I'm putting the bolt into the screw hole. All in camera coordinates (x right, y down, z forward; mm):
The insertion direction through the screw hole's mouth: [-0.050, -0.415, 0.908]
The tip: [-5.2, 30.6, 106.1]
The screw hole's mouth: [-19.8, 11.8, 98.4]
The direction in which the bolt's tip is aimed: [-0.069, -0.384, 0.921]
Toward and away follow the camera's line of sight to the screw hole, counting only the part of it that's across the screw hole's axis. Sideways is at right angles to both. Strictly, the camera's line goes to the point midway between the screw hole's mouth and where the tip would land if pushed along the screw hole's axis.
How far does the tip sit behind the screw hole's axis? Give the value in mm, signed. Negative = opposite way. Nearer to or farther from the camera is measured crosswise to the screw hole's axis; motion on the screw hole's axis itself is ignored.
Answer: 18.2
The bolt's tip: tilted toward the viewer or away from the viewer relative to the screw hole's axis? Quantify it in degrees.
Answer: 2° away
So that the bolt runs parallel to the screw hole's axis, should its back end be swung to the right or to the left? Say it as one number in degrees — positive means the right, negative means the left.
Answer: -1
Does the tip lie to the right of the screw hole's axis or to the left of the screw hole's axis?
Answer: right
